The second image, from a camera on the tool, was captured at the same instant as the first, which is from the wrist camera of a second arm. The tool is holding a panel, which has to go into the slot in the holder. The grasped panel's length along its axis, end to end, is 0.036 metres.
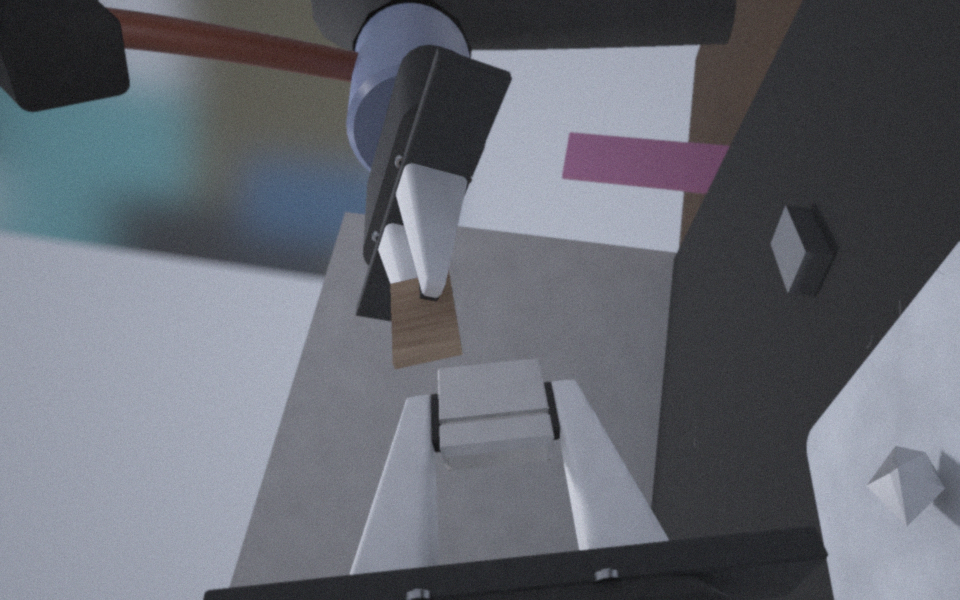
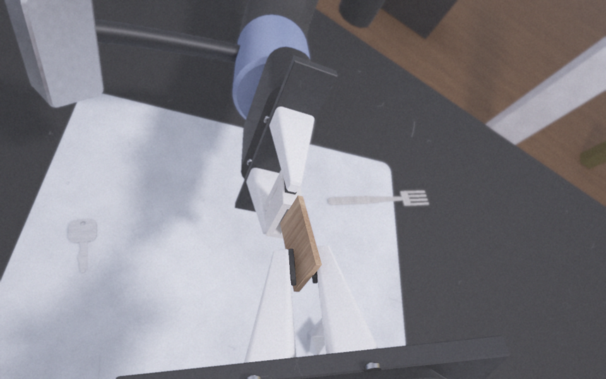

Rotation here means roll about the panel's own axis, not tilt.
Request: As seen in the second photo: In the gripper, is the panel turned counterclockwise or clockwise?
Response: Clockwise
